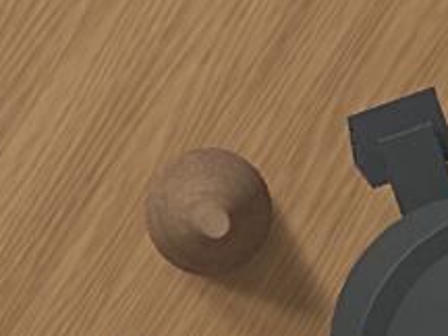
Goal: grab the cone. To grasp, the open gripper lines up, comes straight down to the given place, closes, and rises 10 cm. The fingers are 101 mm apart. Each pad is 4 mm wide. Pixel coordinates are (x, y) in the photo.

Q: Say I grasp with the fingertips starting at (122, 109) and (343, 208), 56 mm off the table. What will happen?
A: The fingers miss it, and close on air.
